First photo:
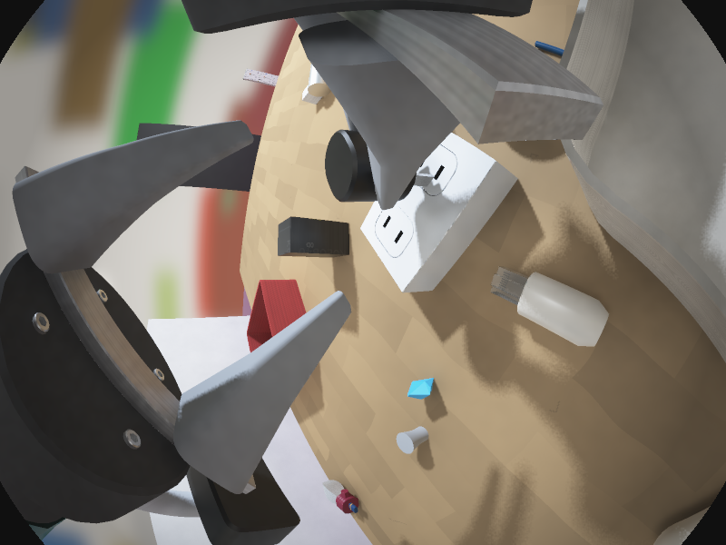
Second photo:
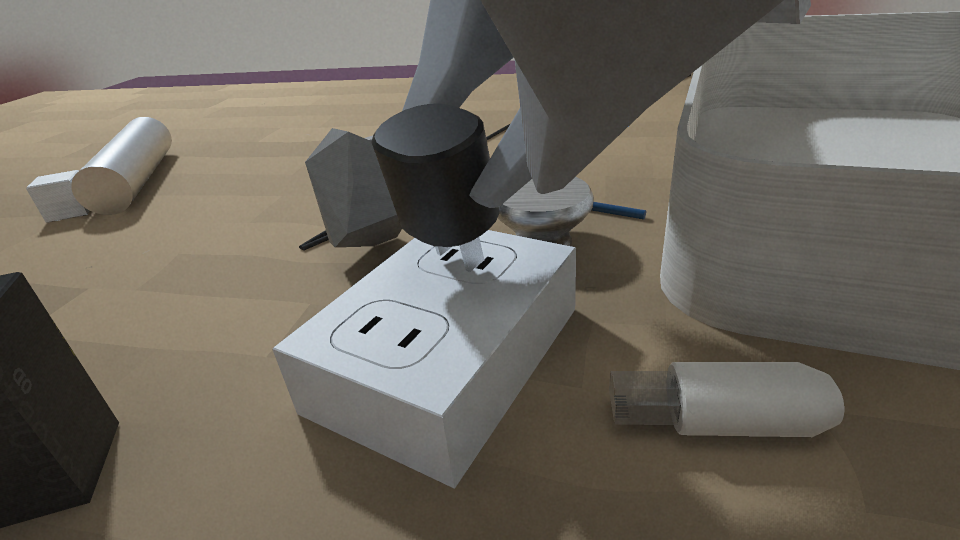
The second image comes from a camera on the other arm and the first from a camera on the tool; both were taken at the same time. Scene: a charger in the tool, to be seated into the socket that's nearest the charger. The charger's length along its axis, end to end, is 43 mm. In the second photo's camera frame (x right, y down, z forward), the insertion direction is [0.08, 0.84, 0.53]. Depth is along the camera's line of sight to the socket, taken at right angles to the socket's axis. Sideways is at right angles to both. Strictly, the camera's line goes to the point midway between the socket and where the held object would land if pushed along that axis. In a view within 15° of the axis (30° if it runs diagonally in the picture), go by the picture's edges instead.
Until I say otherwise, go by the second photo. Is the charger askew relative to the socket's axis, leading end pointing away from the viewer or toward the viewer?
Away
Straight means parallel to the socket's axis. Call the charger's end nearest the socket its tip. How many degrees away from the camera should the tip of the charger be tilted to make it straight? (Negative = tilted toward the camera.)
-10°
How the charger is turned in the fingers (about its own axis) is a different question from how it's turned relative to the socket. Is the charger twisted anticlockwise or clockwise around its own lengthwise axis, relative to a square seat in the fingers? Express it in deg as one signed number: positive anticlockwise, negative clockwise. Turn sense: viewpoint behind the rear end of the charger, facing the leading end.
1
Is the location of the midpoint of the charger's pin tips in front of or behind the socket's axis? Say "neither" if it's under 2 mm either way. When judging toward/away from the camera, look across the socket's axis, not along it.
In front
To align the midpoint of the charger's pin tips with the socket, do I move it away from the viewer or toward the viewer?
Away
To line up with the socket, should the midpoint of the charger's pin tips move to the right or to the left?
Right
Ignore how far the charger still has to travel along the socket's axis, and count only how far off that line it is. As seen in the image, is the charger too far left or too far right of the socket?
Too far left
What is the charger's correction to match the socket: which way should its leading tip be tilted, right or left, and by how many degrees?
Left, 6 degrees
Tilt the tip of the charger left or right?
Left
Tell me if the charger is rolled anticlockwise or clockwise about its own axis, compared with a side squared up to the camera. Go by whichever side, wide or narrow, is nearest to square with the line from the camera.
Anticlockwise
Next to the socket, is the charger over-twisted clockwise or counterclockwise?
clockwise
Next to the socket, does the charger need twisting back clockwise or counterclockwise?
counterclockwise
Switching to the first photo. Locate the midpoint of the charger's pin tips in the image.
(424, 171)
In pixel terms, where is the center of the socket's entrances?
(430, 166)
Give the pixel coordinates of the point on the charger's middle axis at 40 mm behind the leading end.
(345, 165)
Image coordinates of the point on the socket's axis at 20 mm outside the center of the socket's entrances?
(399, 153)
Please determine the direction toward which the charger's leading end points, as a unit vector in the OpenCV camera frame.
[0.87, -0.15, 0.46]
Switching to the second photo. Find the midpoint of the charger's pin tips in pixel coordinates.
(460, 258)
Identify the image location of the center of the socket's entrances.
(467, 258)
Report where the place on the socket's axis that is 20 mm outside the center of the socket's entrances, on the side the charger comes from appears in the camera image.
(460, 199)
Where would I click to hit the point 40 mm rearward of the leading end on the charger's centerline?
(428, 139)
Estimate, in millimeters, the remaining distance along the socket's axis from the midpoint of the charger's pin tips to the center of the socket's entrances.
2 mm
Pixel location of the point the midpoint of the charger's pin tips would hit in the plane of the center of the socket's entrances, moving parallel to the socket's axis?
(461, 264)
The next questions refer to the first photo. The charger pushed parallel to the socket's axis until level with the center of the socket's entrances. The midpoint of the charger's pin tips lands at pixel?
(427, 172)
